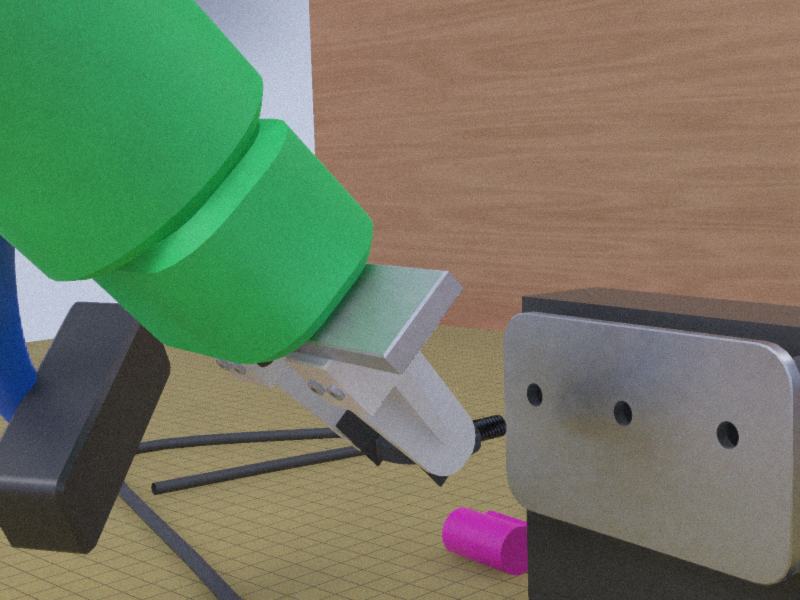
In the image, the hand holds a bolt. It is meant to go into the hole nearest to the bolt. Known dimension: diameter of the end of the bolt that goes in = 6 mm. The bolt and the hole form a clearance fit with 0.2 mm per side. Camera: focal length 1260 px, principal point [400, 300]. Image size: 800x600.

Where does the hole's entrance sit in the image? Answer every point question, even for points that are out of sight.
[534, 395]
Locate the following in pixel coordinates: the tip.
[500, 425]
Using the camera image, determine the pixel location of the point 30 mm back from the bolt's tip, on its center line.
[402, 448]
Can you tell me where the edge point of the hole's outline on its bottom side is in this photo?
[536, 406]
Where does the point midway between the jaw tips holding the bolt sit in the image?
[427, 449]
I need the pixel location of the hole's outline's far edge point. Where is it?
[527, 396]
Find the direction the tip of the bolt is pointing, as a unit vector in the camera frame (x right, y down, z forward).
[0.86, -0.15, 0.50]
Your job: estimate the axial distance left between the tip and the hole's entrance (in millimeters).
11.8 mm
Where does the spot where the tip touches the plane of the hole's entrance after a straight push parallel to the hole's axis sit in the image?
[534, 418]
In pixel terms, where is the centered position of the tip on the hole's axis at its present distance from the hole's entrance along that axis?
[500, 401]
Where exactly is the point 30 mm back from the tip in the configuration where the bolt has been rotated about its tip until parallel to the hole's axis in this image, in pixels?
[407, 443]
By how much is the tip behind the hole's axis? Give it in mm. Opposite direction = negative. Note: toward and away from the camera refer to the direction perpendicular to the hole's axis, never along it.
+1.8
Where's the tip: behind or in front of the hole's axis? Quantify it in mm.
behind, 1.8 mm
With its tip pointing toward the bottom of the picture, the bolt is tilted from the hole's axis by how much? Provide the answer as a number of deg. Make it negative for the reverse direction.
-2.2
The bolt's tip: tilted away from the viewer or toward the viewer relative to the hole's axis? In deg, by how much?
toward, 5.2 degrees
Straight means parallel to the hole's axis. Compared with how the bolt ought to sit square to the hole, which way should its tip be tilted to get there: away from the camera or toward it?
Away from the camera
